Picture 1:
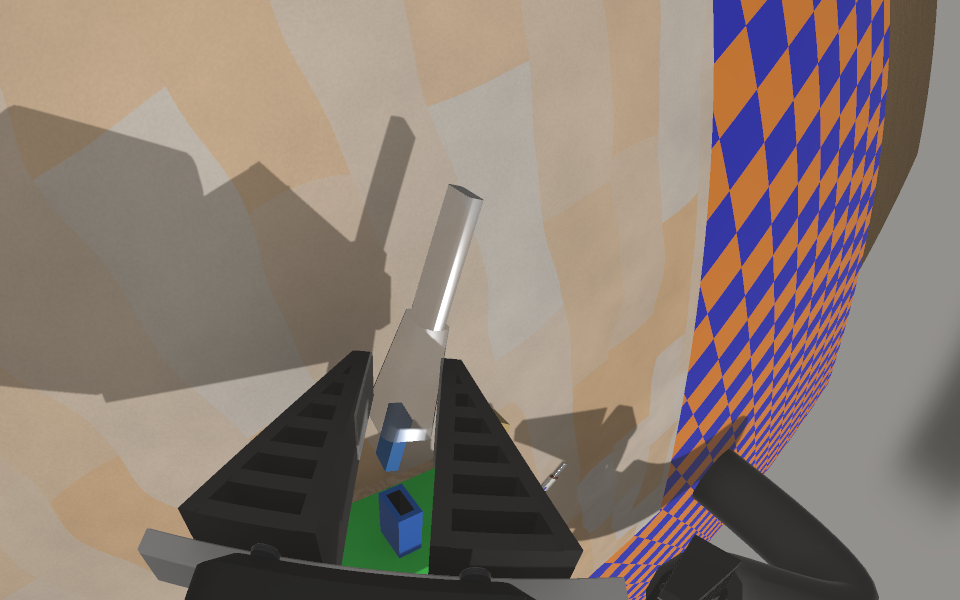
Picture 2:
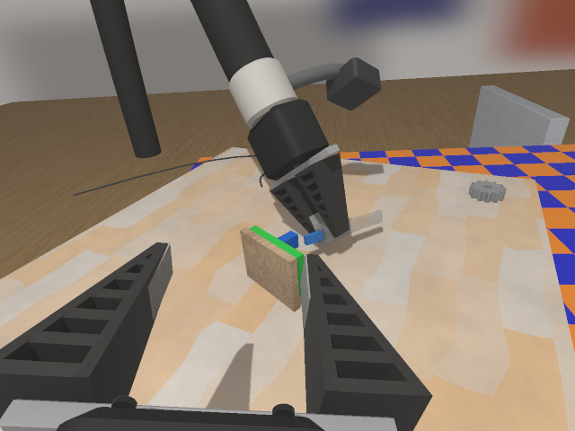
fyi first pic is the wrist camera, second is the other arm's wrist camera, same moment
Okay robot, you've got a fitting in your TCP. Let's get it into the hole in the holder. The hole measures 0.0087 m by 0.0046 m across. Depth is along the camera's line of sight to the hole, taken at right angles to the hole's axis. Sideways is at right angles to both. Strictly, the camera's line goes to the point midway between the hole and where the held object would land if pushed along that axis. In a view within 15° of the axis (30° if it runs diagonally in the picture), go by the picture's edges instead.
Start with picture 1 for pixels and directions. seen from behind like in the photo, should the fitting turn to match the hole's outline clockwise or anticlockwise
anticlockwise
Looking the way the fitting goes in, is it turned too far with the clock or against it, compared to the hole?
With it
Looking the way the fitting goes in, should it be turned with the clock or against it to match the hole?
Against it
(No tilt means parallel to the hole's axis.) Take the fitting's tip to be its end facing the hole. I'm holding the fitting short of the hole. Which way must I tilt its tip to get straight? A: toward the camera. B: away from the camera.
B
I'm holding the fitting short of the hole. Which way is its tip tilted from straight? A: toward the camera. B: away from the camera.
A
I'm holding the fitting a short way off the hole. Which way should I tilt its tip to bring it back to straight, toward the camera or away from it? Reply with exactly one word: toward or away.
away
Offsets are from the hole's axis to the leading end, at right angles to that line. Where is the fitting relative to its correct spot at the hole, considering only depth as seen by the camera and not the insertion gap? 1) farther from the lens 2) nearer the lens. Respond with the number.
1
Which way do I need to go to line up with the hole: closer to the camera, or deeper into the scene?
Closer to the camera.
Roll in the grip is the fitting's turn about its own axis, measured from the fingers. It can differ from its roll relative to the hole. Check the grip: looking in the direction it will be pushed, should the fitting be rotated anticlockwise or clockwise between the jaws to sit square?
It should be rotated clockwise between the jaws.
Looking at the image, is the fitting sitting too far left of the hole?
Yes
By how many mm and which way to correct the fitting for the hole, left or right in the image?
3.7 mm right
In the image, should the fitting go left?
No
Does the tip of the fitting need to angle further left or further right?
Further right
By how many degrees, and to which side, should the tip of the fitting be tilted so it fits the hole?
13° to the right
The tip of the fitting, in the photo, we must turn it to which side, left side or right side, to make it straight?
right
